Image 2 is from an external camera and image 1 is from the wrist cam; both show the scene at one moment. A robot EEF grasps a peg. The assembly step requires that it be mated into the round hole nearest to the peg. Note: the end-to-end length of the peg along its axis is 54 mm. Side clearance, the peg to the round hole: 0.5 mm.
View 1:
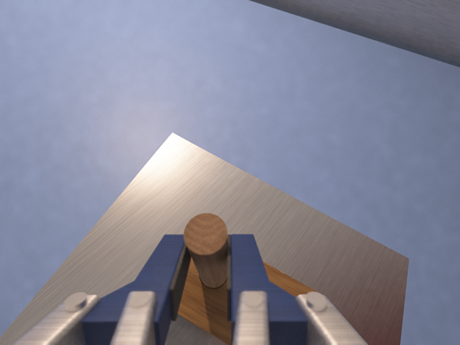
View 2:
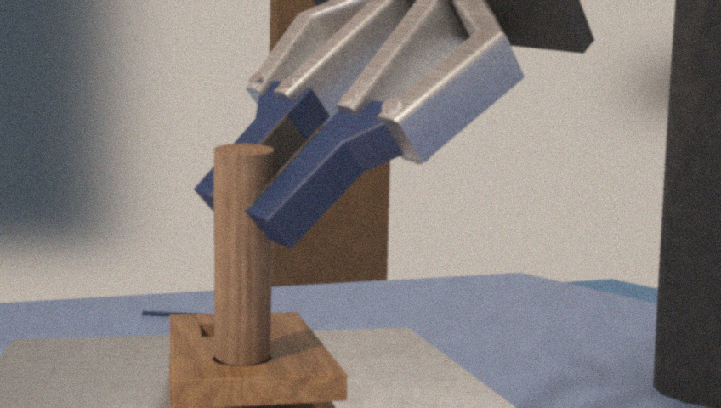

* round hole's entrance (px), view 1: [213, 272]
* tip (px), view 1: [213, 272]
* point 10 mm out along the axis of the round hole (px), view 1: [216, 270]
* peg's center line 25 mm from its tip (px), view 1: [210, 258]
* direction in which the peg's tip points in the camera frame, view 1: [0.00, 0.57, 0.82]
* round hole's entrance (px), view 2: [242, 358]
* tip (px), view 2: [242, 352]
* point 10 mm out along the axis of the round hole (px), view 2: [242, 320]
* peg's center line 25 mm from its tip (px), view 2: [243, 261]
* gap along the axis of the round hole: 1.5 mm
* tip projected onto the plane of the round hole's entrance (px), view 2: [242, 358]
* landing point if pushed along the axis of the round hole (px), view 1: [213, 272]

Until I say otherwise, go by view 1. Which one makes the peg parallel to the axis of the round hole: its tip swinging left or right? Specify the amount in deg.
9 degrees left

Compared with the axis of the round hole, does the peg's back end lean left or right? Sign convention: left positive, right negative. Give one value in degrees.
+9

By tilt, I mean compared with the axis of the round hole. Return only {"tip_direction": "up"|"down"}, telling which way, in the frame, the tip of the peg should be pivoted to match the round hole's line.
{"tip_direction": "up"}

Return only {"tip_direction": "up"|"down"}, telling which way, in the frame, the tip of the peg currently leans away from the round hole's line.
{"tip_direction": "down"}

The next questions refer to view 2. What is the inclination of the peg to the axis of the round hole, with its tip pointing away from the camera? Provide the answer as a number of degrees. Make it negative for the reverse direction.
+11
